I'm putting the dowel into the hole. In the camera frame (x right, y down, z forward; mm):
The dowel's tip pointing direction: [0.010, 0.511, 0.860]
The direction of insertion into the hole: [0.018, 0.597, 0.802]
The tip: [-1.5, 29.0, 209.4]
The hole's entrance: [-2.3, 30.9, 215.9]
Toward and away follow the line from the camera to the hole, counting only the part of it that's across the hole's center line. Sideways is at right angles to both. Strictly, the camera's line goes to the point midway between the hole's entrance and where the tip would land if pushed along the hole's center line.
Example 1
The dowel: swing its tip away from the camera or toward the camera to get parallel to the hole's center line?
Toward
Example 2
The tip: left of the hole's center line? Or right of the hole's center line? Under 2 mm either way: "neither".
neither
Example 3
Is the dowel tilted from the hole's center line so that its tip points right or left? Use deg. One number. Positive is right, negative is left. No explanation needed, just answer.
0
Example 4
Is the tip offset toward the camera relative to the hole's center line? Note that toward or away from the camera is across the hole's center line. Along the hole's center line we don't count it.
Yes
